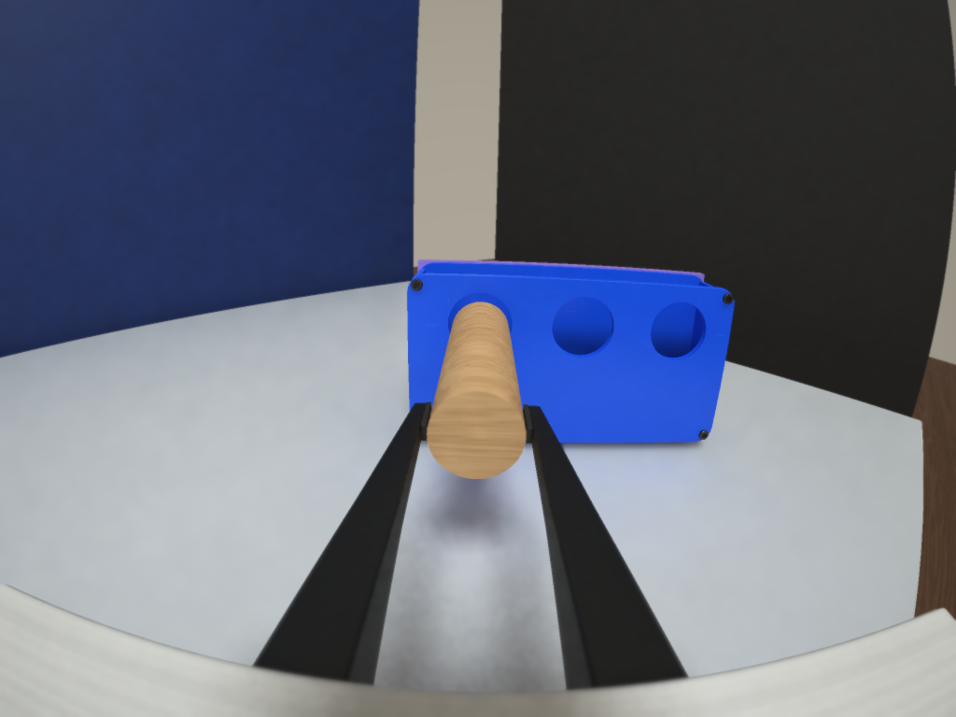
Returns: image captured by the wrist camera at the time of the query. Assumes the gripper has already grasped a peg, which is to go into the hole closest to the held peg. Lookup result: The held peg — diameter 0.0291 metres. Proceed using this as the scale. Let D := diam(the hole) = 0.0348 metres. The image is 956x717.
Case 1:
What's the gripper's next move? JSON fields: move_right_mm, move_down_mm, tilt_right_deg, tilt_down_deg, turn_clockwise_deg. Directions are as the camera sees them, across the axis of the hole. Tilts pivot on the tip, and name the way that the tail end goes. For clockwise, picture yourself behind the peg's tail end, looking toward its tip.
{"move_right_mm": -0.4, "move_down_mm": 1.3, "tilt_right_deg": 0, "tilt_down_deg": 0, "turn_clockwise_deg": 0}
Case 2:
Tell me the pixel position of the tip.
(480, 329)
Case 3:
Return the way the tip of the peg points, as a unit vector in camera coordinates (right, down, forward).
[0.01, -0.32, 0.95]
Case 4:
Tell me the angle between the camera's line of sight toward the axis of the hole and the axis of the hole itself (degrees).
15.0°
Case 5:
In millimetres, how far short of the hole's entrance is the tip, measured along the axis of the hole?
Can't tell exactly when looking along the axis: probably 9 to 37 mm. A look from the side would settle it.
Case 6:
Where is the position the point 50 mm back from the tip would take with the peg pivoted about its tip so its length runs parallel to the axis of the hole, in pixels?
(479, 361)
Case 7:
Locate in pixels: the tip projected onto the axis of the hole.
(479, 332)
